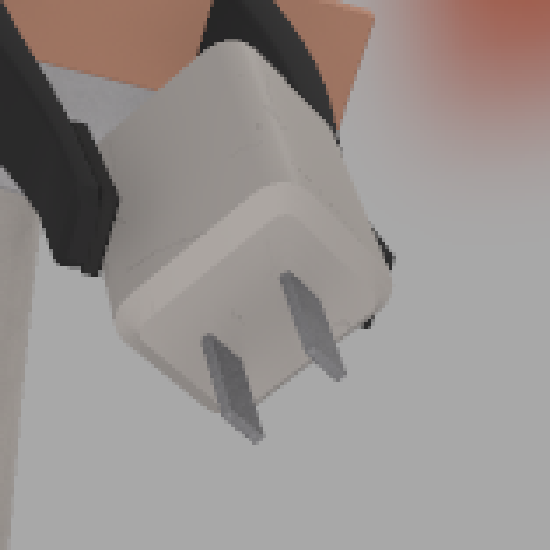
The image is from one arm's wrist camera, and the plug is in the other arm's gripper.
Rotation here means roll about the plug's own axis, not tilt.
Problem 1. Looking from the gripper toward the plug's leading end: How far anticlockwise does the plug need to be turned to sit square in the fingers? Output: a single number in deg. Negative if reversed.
-30.8
